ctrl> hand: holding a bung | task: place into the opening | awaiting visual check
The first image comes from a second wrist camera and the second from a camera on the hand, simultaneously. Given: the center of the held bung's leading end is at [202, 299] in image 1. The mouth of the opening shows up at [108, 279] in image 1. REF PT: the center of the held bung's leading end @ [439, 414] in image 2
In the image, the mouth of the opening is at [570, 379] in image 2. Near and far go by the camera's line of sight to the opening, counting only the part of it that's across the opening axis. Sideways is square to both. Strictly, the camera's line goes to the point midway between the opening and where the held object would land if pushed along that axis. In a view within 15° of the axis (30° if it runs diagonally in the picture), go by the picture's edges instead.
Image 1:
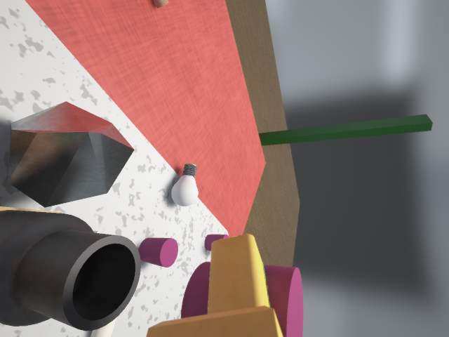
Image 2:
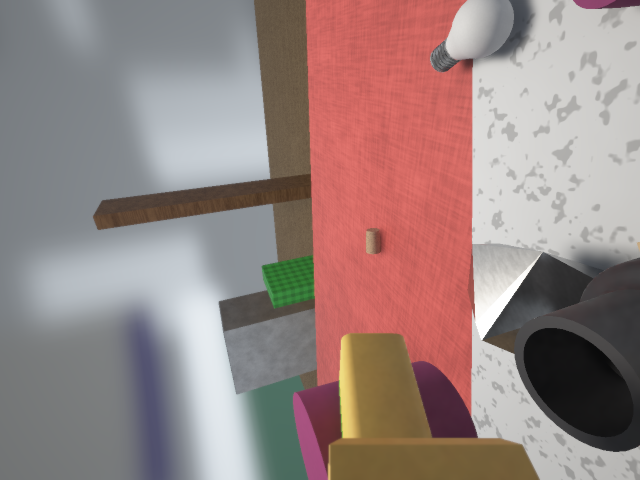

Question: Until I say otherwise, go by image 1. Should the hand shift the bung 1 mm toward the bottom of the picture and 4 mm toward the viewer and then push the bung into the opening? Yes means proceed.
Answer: Yes. It's already straight, so go ahead.
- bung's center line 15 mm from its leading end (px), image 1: [254, 312]
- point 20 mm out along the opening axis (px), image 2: [498, 410]
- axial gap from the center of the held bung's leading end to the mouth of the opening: 33 mm
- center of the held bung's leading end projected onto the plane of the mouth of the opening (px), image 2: [566, 362]
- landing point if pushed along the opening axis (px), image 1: [117, 279]
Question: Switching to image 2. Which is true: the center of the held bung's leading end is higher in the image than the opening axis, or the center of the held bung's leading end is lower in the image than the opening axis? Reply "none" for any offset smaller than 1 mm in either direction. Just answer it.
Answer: higher
